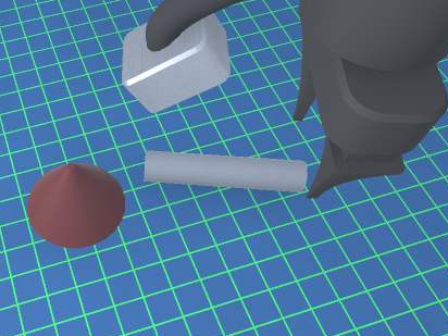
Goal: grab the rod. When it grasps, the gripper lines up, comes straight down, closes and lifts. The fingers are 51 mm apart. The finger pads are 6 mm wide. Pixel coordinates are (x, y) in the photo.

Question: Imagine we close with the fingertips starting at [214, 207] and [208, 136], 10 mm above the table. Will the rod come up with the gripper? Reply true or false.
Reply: true
